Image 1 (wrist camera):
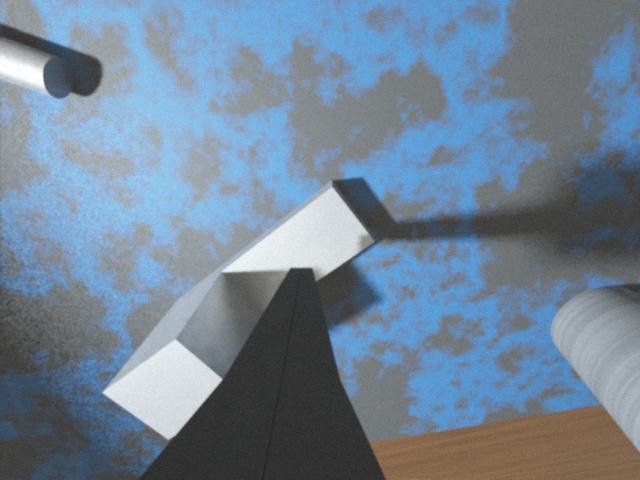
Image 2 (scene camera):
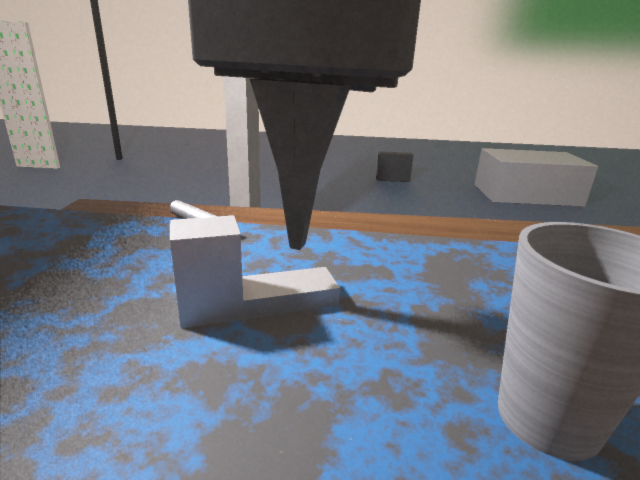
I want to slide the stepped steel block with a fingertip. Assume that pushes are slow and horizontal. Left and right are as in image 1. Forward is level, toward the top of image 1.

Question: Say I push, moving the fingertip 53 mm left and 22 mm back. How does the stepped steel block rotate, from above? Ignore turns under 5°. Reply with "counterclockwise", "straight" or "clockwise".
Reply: counterclockwise

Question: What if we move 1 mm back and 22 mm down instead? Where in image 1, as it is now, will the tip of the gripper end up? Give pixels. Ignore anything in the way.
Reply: (305, 257)

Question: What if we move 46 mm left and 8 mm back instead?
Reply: (196, 291)

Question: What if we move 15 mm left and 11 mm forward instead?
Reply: (265, 253)

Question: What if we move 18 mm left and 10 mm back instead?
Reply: (261, 296)

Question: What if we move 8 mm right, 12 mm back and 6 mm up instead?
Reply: (320, 308)

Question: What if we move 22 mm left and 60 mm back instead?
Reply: (261, 383)
